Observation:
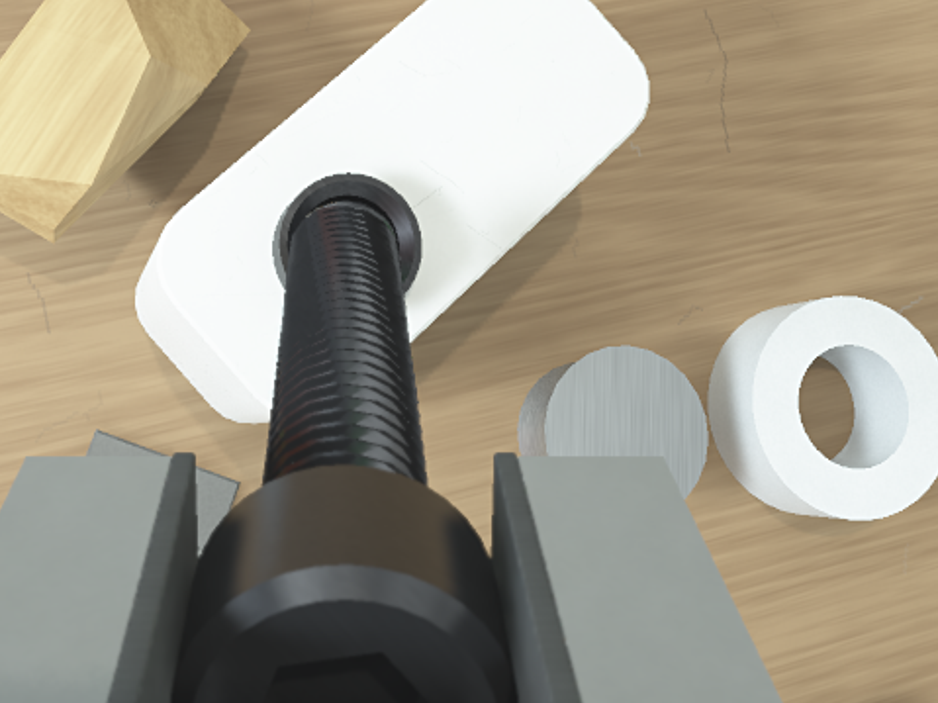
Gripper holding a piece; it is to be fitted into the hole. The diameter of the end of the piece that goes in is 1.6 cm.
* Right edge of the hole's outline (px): (402,246)
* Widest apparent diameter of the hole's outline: 105 px
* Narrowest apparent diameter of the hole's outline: 101 px

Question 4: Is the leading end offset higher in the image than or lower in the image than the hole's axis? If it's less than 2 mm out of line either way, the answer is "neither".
Lower

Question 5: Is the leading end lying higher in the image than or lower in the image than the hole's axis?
Lower
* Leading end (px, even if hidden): (344,251)
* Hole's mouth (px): (351,244)
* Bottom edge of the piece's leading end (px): (344,298)

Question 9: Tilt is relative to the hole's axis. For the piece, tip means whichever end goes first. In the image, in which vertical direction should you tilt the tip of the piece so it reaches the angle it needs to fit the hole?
Down

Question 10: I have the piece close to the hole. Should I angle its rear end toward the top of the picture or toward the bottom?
Top
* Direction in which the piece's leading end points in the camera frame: [0.00, -0.26, 0.97]
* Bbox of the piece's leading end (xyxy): [294, 203, 394, 298]

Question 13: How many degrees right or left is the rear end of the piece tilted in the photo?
10° left.

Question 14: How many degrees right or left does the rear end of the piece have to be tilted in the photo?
10° right.
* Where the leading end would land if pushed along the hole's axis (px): (320,267)
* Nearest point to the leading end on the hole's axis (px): (378,226)
